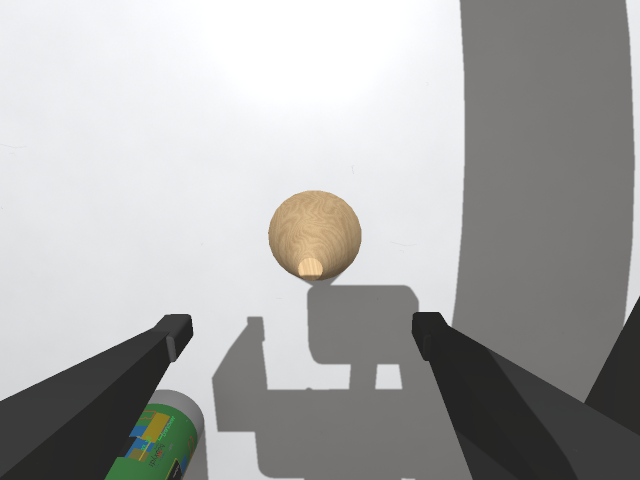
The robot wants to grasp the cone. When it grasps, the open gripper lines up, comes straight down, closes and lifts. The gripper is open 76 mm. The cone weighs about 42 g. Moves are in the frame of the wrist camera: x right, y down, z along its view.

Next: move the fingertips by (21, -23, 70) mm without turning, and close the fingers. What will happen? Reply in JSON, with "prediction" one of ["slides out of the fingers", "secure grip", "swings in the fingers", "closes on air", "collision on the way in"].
{"prediction": "secure grip"}

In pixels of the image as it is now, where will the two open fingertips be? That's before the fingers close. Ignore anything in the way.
(276, 252) and (419, 250)
